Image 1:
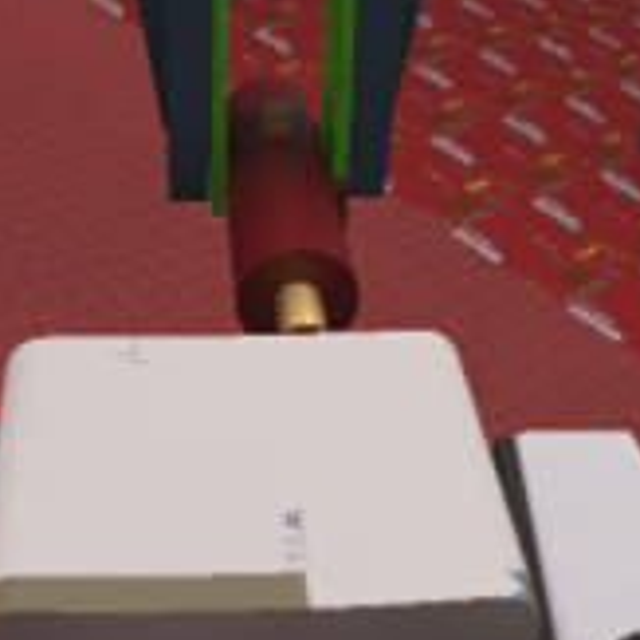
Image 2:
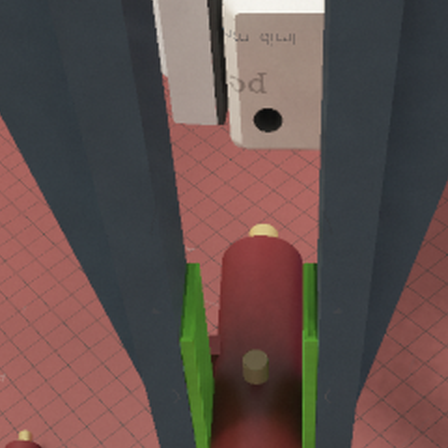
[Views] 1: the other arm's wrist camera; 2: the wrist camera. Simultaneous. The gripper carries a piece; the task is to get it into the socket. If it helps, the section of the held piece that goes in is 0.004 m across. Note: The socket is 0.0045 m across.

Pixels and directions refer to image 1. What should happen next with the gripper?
It's lined up and straight, so guide it straight in.
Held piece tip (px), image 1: (304, 340)
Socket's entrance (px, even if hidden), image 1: (336, 547)
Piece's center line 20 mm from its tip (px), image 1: (283, 218)
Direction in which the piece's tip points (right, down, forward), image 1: [0.00, 0.38, -0.93]
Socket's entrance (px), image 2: (268, 120)
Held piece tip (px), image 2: (263, 234)
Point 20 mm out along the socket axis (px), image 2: (265, 213)
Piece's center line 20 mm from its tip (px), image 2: (259, 348)
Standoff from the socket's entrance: 24.1 mm
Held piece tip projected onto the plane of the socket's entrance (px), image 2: (266, 119)
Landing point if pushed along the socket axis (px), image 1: (339, 546)
